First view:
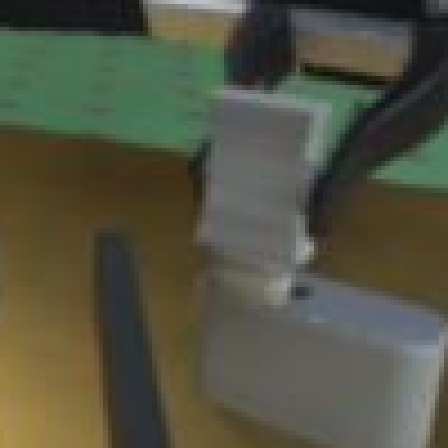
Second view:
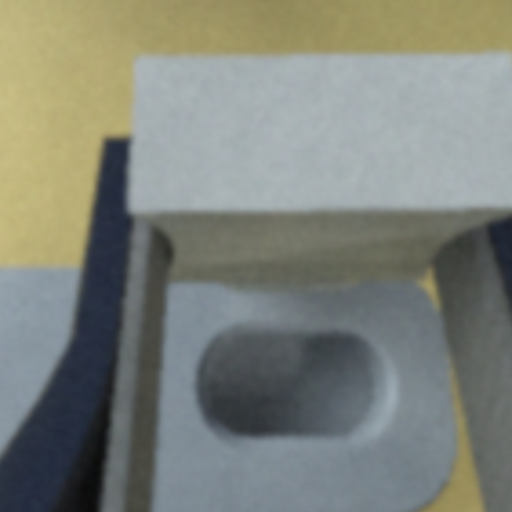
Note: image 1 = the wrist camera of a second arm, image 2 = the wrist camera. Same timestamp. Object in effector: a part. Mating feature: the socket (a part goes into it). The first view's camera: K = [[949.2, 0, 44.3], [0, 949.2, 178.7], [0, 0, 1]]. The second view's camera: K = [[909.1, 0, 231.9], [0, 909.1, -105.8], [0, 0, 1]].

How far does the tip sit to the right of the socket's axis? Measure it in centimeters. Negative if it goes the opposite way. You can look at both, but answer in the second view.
-0.07
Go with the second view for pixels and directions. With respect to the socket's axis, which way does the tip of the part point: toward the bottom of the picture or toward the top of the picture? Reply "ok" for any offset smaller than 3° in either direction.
ok
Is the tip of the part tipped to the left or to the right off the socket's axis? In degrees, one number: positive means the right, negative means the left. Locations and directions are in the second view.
-1
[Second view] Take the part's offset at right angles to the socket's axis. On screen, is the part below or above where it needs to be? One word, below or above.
above
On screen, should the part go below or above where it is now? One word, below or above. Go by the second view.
below
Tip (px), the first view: (249,290)
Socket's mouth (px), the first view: (268,282)
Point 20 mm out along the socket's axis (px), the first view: (278,197)
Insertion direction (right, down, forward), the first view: [-0.03, 0.95, 0.33]
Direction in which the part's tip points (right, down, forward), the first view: [-0.02, 0.95, 0.32]
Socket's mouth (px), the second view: (296,383)
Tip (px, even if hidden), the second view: (286,245)
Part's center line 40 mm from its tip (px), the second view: (326,135)
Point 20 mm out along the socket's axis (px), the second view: (311,375)
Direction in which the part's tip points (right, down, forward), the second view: [-0.01, 0.50, 0.87]
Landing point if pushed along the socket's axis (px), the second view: (284,249)
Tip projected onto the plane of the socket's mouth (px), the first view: (248,301)
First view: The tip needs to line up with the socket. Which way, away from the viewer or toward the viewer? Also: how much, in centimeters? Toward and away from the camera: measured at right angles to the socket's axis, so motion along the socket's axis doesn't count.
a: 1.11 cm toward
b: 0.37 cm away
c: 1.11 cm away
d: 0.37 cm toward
c
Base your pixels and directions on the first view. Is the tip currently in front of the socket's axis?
Yes
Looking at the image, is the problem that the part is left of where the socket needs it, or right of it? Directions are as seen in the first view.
It's left of it.
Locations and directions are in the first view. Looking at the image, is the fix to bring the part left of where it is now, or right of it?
The fix is to bring it right.
